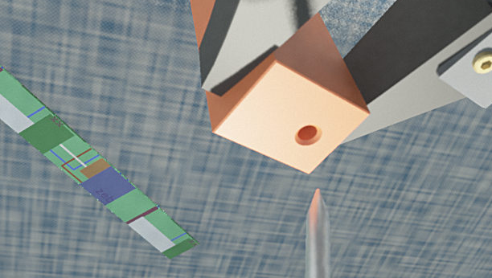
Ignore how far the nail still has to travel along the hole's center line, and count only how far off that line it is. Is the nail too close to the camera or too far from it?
Too close
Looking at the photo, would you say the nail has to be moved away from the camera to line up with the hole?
Yes
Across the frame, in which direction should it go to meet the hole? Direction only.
right
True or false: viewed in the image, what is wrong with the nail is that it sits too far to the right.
False
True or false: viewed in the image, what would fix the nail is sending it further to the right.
True
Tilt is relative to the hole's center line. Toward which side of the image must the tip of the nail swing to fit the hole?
Left
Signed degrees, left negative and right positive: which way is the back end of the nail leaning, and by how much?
-15°
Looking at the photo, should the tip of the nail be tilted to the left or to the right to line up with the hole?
To the left.
